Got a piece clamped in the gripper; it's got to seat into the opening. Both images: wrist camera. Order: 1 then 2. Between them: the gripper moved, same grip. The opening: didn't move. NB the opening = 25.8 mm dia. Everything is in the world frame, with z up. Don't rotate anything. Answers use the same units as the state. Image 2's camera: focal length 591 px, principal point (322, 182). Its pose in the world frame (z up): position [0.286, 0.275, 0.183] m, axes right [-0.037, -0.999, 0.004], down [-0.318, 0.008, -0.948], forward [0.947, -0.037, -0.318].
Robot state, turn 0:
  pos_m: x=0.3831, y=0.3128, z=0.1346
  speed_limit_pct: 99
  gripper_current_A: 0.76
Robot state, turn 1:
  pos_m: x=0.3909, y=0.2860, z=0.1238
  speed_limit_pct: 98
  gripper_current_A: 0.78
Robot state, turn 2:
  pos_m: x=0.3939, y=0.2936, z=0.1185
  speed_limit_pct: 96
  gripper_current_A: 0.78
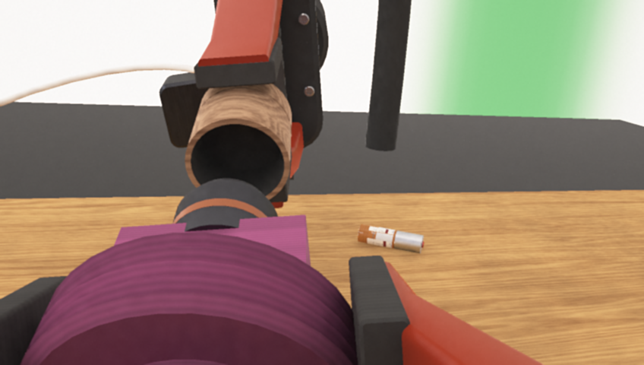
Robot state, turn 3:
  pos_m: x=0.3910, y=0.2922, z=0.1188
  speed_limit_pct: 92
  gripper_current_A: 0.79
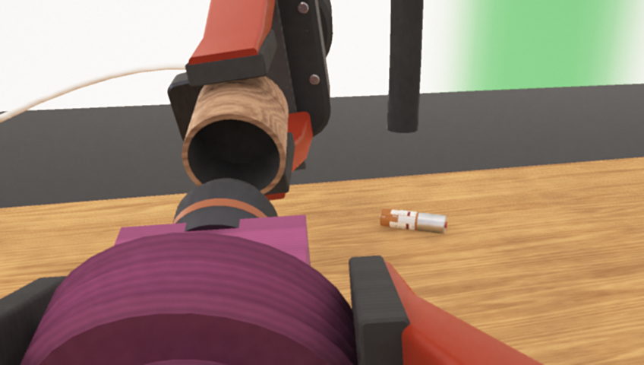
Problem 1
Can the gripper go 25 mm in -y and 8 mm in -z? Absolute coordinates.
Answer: x=0.3910, y=0.2672, z=0.1108
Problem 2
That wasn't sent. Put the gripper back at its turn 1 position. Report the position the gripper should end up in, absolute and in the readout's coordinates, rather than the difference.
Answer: x=0.3909, y=0.2860, z=0.1238
